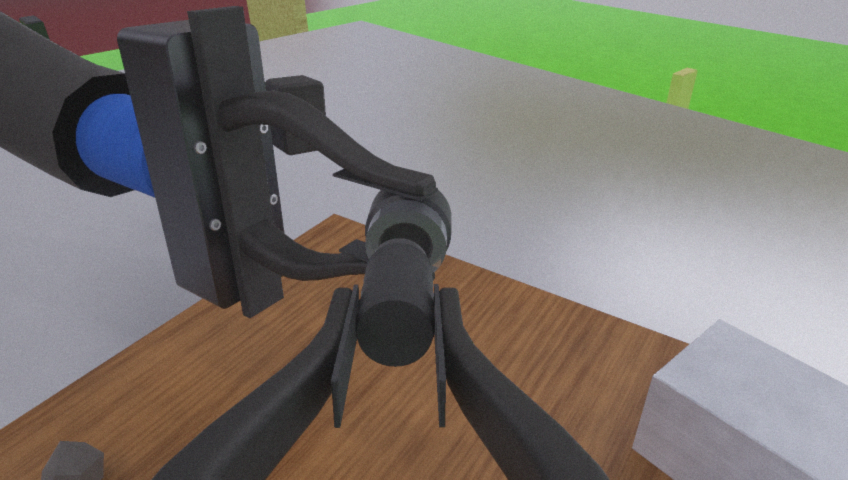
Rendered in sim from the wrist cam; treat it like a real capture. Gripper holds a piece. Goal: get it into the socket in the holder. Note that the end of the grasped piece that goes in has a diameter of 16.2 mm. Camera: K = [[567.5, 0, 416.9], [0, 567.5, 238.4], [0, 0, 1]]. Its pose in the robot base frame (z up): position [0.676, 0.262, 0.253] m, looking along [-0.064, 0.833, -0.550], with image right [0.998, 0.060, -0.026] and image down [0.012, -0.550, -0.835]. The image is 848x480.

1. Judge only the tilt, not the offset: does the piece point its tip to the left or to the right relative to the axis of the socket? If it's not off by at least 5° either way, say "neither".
neither
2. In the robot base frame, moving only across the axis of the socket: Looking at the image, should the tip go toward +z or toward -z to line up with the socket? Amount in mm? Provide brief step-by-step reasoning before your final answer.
Move to the right ≈ 0.9 mm, along [0.98, -0.02, -0.18]
Move further from the camera ≈ 7.8 mm, along [-0.18, -0.09, -0.98]
z: 0.9 × -0.18 + 7.8 × -0.98 = -7.8 mm
Answer: -z, 7.8 mm
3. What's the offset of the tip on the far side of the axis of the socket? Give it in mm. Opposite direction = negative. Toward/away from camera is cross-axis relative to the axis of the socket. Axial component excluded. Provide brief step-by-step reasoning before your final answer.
Tip at (399, 263), socket at (405, 247)
Gap along the axis ≈ 24.3 mm
Pushed straight in, it lands at (406, 225)
Its miss has a component of 21.3 px nearer to the camera
Scale that way ≈ 2.72 px/mm
Offset = 21.3 / 2.72 = 7.8 mm
Answer: -7.8
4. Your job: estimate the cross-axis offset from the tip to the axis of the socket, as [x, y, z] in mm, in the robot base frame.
[-0.5, -0.8, -7.8]
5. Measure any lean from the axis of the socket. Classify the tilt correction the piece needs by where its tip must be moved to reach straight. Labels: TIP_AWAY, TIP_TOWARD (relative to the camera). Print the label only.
TIP_TOWARD
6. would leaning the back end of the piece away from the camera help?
yes
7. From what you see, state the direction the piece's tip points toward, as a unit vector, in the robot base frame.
[-0.06, 0.98, -0.21]
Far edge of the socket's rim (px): (402, 268)
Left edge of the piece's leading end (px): (373, 259)
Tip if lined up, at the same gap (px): (398, 287)
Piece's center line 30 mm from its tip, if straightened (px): (388, 327)
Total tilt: 8°
